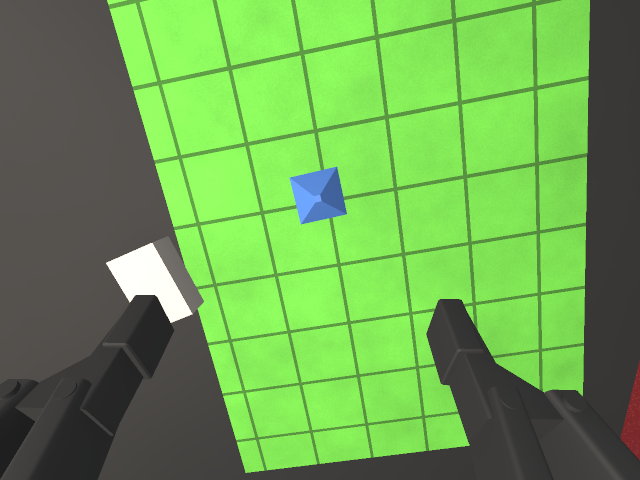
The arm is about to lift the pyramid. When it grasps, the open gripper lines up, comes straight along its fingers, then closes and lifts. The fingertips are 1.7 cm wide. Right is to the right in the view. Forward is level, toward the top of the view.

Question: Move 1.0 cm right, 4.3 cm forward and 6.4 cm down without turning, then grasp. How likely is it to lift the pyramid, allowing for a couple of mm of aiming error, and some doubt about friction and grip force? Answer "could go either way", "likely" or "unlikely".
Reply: unlikely
